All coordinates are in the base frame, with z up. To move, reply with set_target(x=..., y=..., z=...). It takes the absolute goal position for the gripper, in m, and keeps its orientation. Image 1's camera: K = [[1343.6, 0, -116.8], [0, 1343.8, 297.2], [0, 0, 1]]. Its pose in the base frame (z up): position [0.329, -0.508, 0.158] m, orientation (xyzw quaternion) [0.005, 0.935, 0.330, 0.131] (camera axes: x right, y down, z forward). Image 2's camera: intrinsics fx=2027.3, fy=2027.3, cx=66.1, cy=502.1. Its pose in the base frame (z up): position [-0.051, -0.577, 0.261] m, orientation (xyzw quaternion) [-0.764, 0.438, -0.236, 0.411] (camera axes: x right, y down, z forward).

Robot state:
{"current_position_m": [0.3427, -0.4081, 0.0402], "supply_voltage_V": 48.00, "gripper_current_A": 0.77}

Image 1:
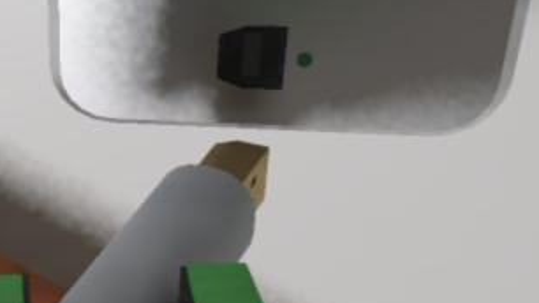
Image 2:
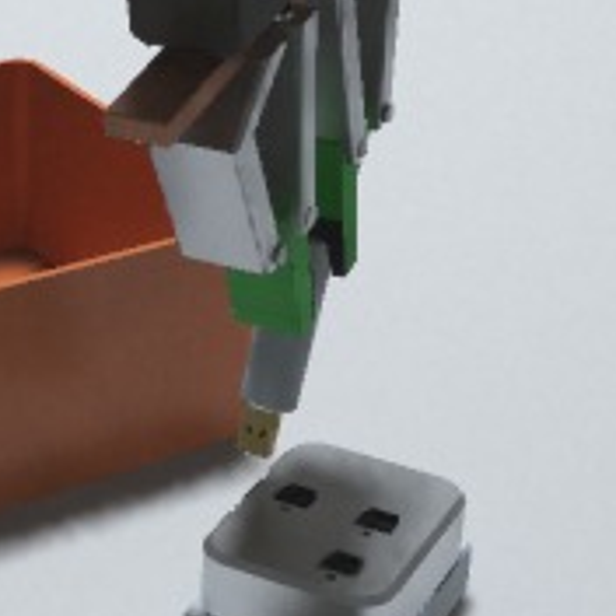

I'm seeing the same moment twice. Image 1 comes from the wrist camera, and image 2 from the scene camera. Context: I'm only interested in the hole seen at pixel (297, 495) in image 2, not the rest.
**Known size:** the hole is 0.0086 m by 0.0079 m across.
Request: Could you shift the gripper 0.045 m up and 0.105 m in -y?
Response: set_target(x=0.3427, y=-0.5131, z=0.0852)
